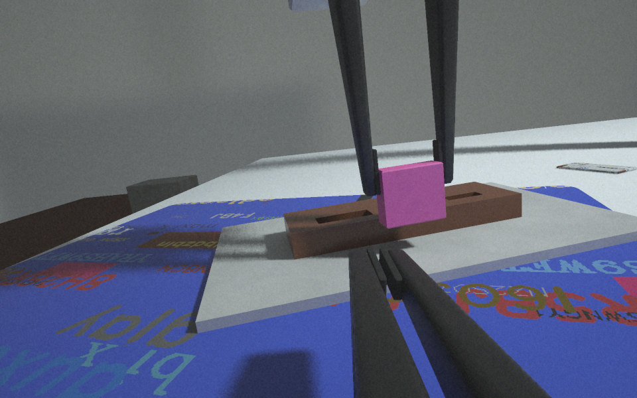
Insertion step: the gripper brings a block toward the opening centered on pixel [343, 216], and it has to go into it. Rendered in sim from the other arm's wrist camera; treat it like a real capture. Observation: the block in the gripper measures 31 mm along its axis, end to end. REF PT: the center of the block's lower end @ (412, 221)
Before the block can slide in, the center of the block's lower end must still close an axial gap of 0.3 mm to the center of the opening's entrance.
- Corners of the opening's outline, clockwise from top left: (314, 218), (366, 209), (373, 214), (318, 223)
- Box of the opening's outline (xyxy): [314, 209, 373, 223]
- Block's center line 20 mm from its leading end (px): (409, 185)
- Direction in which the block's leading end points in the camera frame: [0.13, 0.97, 0.20]
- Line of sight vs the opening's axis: 74 degrees
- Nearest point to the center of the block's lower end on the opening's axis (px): (343, 216)
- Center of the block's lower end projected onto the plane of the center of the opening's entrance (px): (412, 221)
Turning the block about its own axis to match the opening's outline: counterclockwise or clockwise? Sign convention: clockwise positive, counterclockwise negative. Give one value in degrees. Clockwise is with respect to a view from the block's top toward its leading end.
-1
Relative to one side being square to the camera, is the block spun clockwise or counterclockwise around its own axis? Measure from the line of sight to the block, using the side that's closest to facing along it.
Counterclockwise
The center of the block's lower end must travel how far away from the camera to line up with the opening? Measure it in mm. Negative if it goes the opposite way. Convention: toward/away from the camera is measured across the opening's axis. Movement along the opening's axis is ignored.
21
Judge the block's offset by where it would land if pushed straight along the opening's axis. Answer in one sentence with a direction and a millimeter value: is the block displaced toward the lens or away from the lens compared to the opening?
It is displaced 21 mm toward the lens.
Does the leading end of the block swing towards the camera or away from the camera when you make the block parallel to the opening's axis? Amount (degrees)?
1 degree away
